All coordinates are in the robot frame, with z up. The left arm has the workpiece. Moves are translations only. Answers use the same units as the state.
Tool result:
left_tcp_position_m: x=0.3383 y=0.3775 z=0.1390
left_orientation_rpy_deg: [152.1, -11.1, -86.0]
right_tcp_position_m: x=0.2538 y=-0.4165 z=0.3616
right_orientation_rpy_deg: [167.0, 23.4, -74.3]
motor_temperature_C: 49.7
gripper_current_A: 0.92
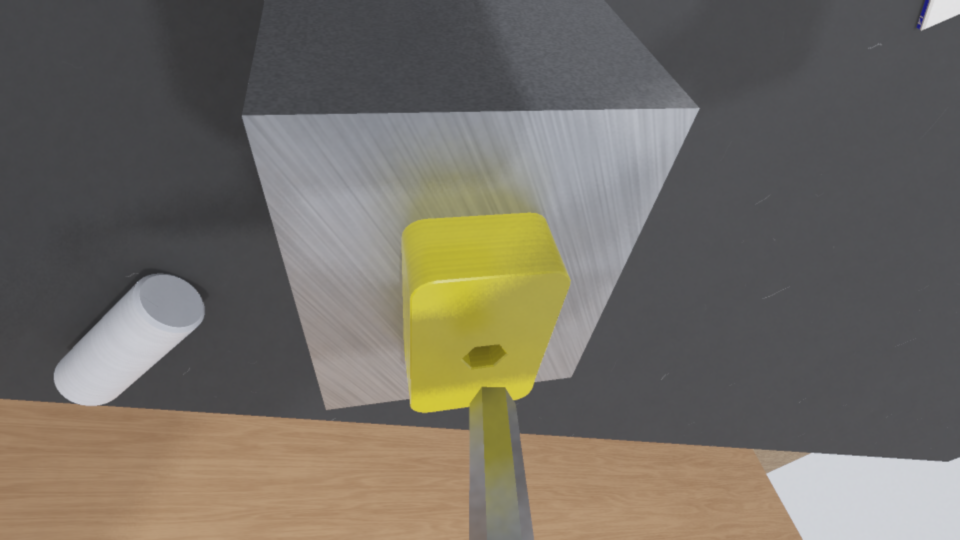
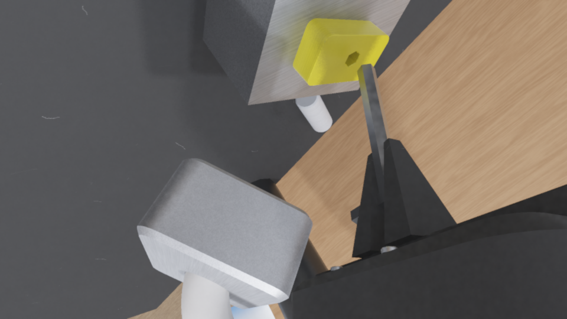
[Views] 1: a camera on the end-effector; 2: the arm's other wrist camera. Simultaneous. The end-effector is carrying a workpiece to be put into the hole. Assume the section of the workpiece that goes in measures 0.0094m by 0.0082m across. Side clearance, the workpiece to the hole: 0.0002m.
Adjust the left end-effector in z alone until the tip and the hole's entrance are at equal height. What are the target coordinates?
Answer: x=0.3383 y=0.3775 z=0.1296

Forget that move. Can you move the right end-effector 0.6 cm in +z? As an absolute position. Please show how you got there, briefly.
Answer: Now at x=0.2538 y=-0.4165 z=0.3616
Move by x=0.0000 y=0.0000 z=0.0060
x: 0.2538 + 0.0000 = 0.2538
y: -0.4165 + 0.0000 = -0.4165
z: 0.3616 + 0.0060 = 0.3676
Answer: x=0.2538 y=-0.4165 z=0.3676
